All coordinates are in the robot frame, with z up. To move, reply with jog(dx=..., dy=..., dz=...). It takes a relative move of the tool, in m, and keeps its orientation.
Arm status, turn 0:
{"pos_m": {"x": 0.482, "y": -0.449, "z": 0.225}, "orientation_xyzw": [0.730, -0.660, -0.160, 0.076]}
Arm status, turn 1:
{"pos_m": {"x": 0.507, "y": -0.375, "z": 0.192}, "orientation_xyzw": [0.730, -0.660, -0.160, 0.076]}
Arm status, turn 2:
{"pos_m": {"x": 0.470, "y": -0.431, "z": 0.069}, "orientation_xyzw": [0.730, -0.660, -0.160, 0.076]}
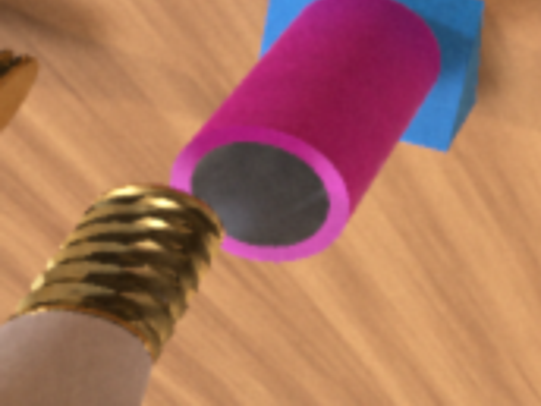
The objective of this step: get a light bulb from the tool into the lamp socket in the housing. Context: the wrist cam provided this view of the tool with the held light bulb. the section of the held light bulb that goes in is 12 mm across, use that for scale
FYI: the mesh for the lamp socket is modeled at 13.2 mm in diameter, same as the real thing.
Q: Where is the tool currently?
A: {"x": 0.470, "y": -0.431, "z": 0.069}
